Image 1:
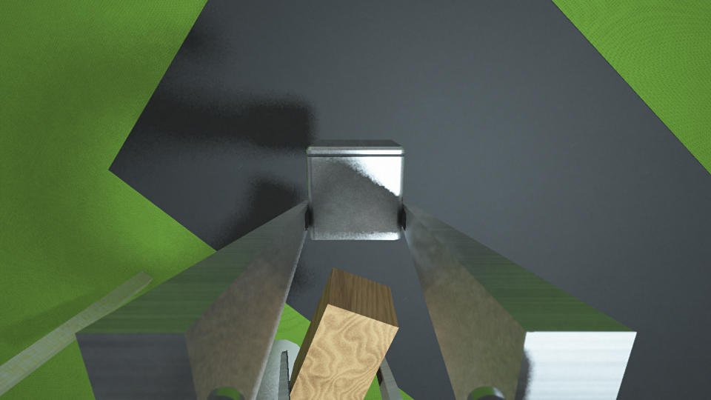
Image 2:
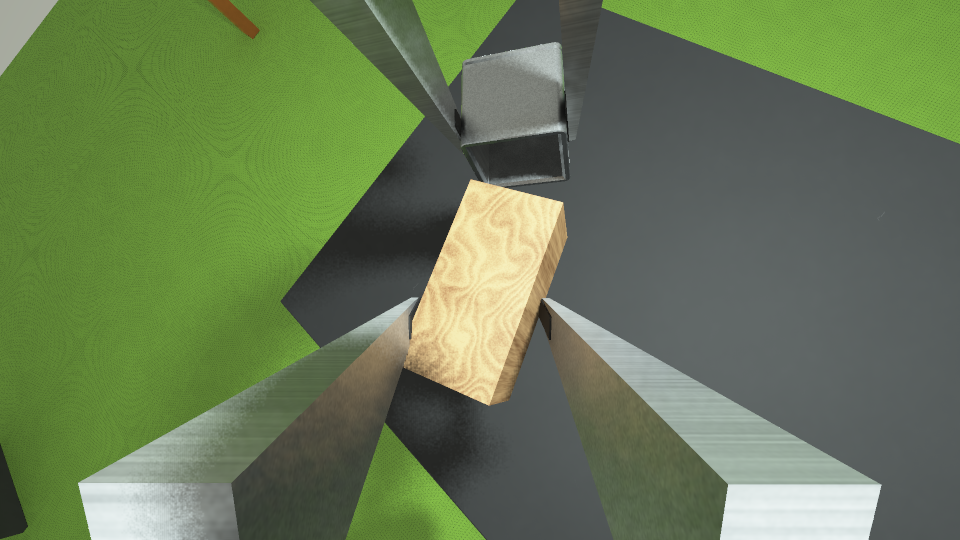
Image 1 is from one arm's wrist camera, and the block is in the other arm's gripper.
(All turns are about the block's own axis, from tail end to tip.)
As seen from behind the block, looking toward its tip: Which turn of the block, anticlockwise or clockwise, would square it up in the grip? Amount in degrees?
15° clockwise

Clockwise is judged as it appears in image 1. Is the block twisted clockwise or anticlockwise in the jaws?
Clockwise

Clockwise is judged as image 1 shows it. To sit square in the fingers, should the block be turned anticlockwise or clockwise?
Anticlockwise

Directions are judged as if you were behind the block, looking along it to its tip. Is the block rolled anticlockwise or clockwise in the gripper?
Anticlockwise
